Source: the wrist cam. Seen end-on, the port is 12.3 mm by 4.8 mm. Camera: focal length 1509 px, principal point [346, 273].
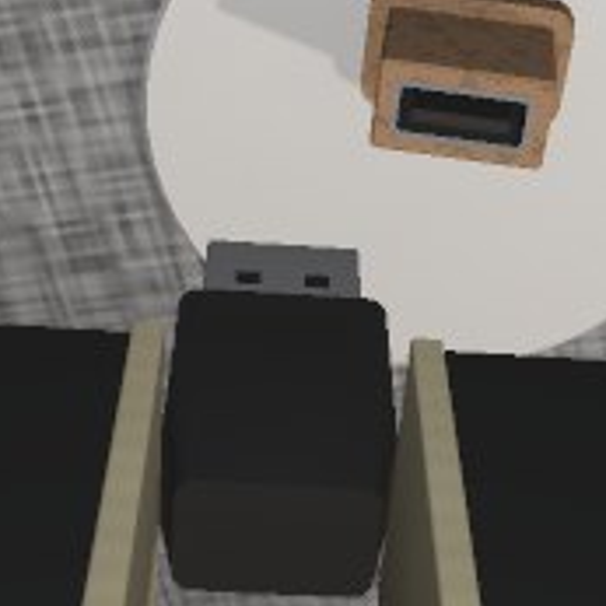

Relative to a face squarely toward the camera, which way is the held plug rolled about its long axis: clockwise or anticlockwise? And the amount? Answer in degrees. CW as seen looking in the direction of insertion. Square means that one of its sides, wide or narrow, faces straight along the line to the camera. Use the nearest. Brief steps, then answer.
Across its tip, its midline runs from [206, 262] to [356, 271]
Square to the camera, that would run from [206, 265] to [356, 268]
So it's rolled about 3° clockwise
Answer: clockwise, 3°

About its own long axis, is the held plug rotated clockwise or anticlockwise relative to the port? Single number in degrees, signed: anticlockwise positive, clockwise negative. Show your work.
Across its tip, its midline runs from [206, 262] to [356, 271]
Matched to the port, that would run from [207, 261] to [355, 273]
So it's rolled about 1° anticlockwise
Answer: 1

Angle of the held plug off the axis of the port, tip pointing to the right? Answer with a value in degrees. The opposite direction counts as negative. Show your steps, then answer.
Tip at [281, 267]
30 mm back along its center line: [276, 506]
If it were straight, that would be at [219, 520]
The difference has a component of 54.2 px to the right
At about 15.73 px/mm, that's 54.2 / 15.73 = 3.4 mm
Its rear end leans asin(3.4 / 30) = 7° that way, so its tip points to the left
Answer: -7

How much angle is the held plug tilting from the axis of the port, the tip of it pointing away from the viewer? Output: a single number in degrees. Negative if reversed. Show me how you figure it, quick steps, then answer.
Tip at [281, 267]
30 mm back along its center line: [276, 506]
If it were straight, that would be at [219, 520]
The difference has a component of 19.7 px toward the viewer
At about 11.71 px/mm, that's 19.7 / 11.71 = 1.7 mm
Its rear end leans asin(1.7 / 30) = 3° that way, so its tip points away from the viewer
Answer: 3
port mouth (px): [461, 116]
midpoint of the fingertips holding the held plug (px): [277, 463]
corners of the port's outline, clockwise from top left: [401, 85], [529, 103], [520, 147], [395, 129]
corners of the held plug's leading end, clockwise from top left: [208, 238], [358, 247], [353, 295], [205, 286]
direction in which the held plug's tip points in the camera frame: [-0.03, -0.51, 0.86]
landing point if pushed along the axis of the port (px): [322, 99]
